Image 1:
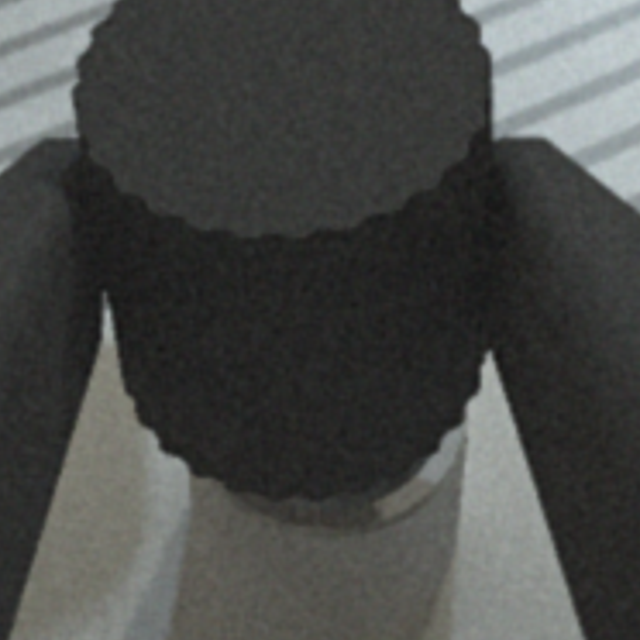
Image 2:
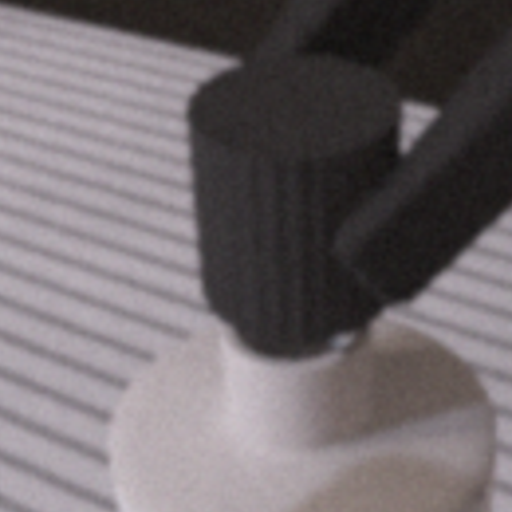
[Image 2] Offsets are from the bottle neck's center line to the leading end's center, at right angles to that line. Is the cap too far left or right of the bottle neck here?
right
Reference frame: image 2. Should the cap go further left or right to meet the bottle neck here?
left
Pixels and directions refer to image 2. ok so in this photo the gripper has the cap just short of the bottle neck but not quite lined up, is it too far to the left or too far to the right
too far to the right
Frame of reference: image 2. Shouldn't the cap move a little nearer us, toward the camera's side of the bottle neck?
No
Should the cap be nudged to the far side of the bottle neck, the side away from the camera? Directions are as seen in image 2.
Yes
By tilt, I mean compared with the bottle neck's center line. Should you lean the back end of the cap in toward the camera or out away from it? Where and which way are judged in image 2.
away
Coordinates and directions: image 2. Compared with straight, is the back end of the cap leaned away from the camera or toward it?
Toward the camera
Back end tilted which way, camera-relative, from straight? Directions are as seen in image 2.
Toward the camera.
